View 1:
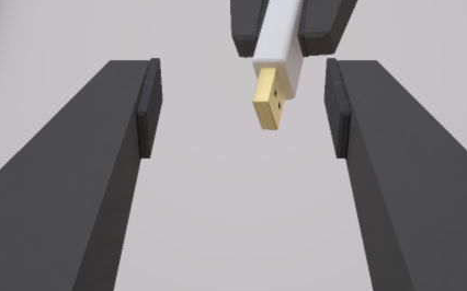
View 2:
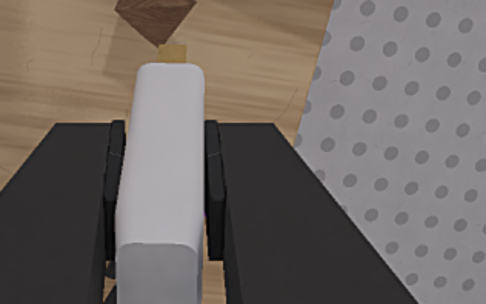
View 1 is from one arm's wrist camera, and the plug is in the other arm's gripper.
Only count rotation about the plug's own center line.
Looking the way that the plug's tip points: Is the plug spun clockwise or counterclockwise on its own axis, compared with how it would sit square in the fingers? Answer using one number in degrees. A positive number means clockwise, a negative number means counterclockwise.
0
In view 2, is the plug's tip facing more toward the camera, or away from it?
away
